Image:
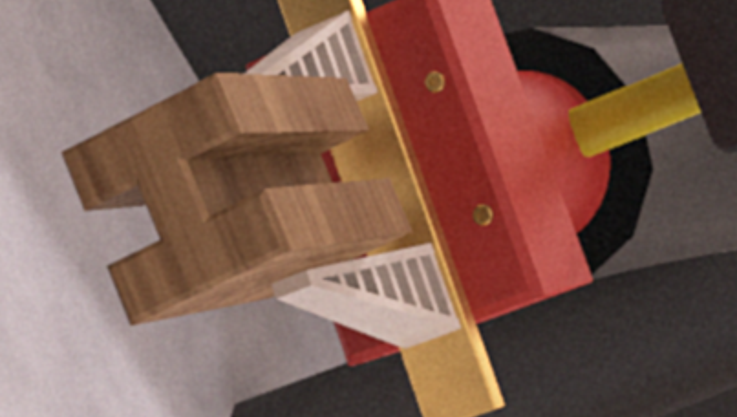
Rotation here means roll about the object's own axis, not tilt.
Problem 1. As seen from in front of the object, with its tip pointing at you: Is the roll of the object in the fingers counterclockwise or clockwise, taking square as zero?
counterclockwise

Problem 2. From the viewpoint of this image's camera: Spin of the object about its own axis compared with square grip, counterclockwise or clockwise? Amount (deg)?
4° counterclockwise

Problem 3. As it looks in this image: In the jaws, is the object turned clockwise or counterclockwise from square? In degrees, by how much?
4° counterclockwise

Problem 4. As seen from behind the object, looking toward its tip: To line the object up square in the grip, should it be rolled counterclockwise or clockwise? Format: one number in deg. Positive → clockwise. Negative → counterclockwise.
-4
